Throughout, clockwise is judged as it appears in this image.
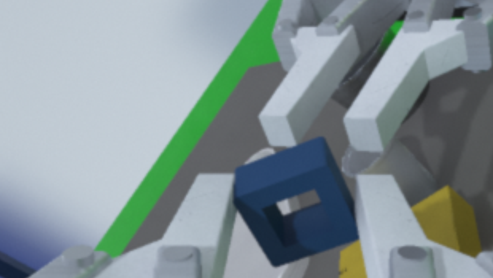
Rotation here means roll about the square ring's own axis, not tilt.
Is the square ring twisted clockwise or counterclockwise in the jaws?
counterclockwise
